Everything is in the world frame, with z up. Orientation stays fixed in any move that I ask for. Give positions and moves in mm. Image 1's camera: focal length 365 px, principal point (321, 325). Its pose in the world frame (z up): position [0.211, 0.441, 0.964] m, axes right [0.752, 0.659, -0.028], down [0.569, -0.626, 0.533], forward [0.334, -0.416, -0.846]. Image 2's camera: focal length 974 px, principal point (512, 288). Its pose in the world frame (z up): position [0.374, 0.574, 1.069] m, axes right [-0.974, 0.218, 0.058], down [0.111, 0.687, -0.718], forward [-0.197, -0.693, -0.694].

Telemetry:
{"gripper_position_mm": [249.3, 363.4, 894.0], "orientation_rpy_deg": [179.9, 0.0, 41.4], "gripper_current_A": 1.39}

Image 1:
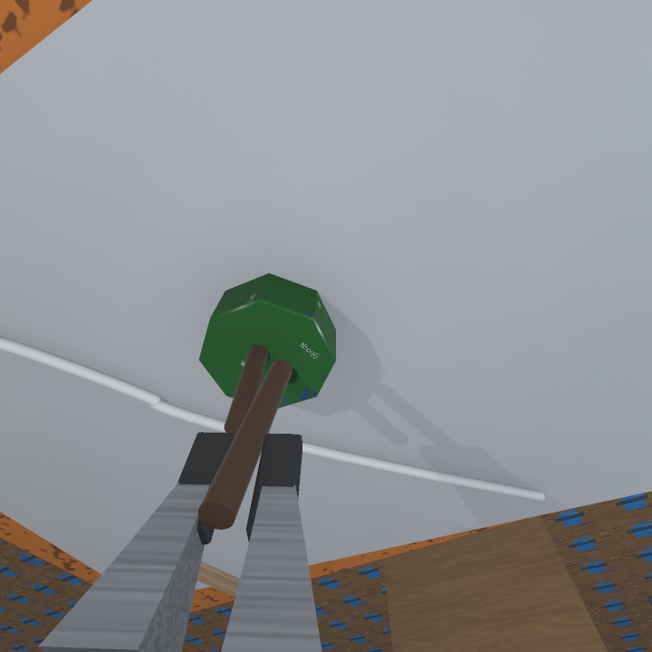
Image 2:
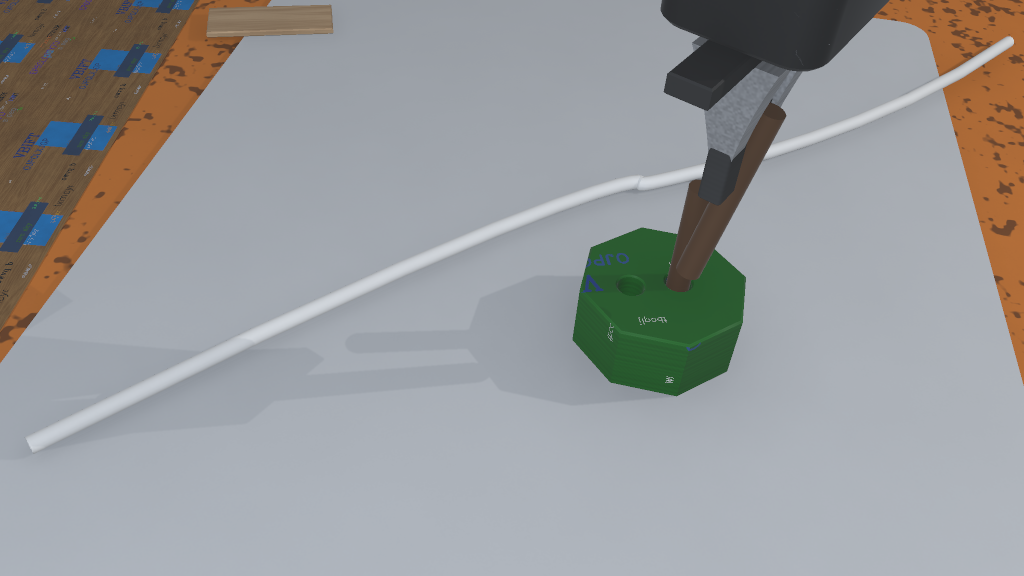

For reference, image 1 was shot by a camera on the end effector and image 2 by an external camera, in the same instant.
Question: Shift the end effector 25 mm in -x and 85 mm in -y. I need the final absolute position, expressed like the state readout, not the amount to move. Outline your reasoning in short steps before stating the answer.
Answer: Now at [249.3, 363.4, 894.0]
Move by [-25.0, -85.0, 0.0]
x: 249.3 - 25.0 = 224.3
y: 363.4 - 85.0 = 278.4
z: 894.0 + 0.0 = 894.0
Final answer: [224.3, 278.4, 894.0]
